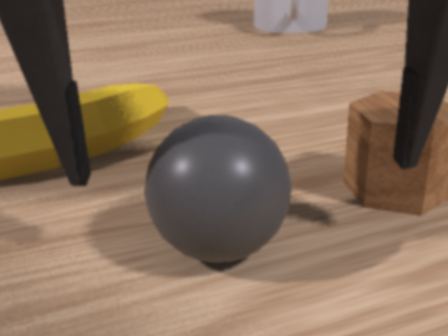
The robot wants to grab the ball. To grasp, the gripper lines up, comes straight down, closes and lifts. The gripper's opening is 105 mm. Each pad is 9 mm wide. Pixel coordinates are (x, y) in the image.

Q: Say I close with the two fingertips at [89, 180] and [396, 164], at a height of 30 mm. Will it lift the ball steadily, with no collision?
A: Yes.
